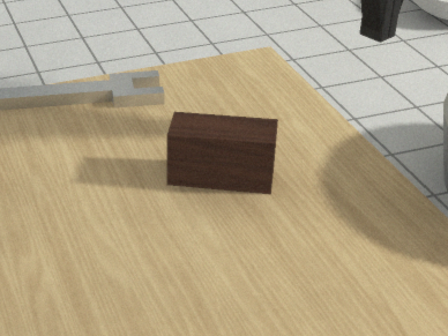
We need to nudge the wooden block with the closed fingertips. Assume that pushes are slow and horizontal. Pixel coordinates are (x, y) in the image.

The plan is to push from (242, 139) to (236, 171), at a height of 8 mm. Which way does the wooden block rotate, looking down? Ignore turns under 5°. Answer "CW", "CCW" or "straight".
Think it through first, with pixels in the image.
In the image, it goes mostly down.
The center of mass is at (221, 152). Projected to the push's height, it's at (221, 167).
The push's line passes right of the center of mass.
Pushing down, right of the center of mass, turns it clockwise.
Answer: CW
